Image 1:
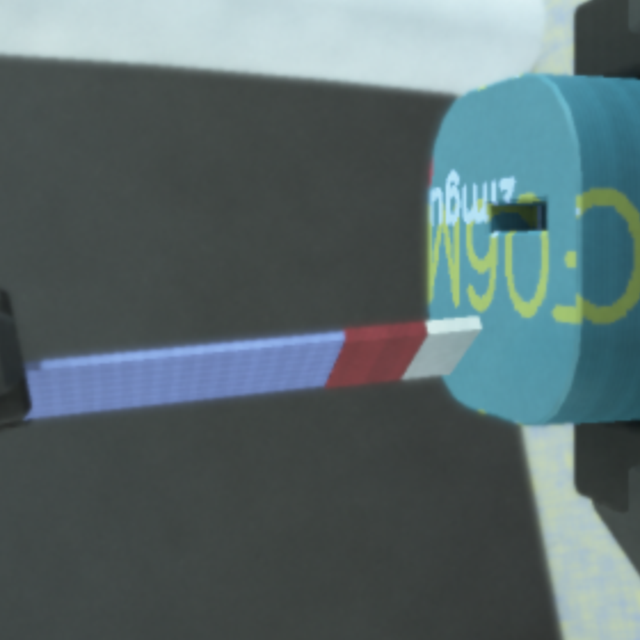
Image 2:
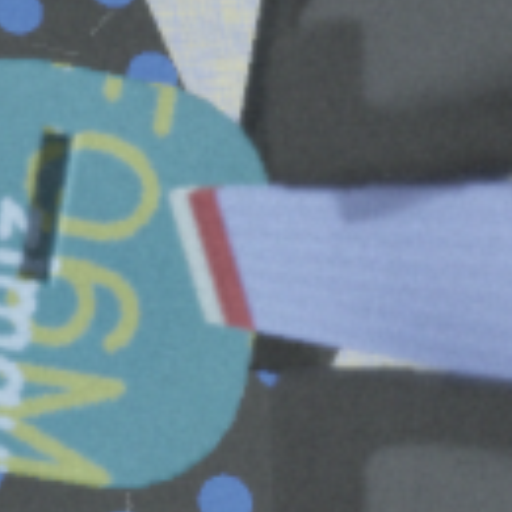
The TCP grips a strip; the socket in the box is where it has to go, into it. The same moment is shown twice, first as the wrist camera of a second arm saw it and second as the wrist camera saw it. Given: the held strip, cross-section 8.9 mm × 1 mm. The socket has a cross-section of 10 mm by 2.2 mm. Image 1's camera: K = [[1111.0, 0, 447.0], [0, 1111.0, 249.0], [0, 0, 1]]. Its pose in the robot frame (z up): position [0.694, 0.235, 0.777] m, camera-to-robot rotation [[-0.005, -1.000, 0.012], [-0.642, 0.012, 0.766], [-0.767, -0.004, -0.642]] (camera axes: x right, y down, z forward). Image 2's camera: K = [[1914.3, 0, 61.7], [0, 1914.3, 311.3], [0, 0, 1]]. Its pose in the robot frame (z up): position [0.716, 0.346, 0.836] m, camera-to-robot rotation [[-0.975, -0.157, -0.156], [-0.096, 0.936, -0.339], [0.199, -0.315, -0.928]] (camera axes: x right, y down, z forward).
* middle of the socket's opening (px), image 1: (514, 217)
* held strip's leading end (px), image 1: (463, 346)
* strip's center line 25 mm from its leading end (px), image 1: (117, 382)
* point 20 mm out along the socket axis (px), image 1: (249, 214)
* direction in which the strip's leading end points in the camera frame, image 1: [0.94, -0.07, 0.32]
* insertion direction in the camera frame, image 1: [0.92, 0.00, 0.38]
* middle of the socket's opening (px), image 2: (47, 206)
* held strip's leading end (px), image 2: (194, 255)
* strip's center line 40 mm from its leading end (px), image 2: (444, 278)
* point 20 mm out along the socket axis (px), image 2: (101, 180)
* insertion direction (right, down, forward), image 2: [-0.16, 0.02, 0.99]
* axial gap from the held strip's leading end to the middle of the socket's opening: 0.34 cm
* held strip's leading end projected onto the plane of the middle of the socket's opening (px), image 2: (182, 257)
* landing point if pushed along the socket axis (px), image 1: (504, 344)

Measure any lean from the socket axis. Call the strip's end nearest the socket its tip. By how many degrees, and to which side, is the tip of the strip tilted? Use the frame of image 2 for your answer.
3.3° to the left

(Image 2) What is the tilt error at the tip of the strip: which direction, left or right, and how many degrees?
Left, 3.3°

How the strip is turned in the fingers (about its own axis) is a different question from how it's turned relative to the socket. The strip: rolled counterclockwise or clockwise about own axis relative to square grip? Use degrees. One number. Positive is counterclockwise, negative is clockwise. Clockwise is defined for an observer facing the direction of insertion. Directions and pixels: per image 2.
17.4

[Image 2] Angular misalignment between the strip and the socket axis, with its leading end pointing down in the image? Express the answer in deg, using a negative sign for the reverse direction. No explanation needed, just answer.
-4.3

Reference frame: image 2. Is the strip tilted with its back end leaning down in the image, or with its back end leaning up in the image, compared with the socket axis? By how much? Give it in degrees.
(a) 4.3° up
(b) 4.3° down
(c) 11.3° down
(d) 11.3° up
b

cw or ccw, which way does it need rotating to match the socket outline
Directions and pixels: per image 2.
cw

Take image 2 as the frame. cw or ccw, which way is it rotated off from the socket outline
ccw

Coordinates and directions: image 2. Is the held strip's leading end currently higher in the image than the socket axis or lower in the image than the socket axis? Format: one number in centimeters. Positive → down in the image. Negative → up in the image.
0.33

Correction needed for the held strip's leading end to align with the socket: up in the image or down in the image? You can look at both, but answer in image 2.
up

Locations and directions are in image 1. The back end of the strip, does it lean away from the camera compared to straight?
Yes
